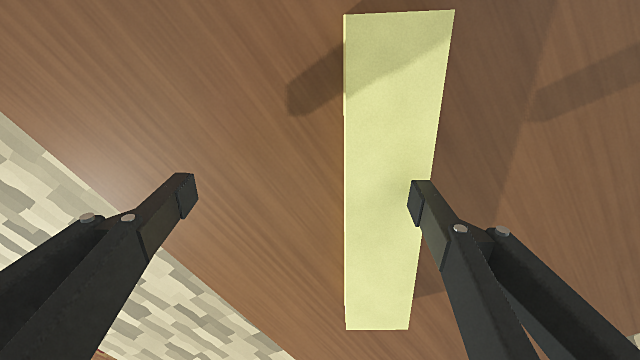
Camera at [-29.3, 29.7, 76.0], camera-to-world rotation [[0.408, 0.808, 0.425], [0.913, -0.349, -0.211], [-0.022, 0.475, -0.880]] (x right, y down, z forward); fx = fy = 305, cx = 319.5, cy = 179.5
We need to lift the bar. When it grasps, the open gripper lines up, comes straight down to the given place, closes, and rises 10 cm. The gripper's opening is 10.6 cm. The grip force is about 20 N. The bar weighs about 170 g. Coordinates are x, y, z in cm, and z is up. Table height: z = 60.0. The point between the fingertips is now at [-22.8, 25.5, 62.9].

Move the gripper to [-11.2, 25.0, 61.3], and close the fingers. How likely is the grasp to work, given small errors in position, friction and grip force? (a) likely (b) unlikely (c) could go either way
a

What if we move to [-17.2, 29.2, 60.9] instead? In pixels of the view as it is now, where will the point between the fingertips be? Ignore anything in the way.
[398, 226]
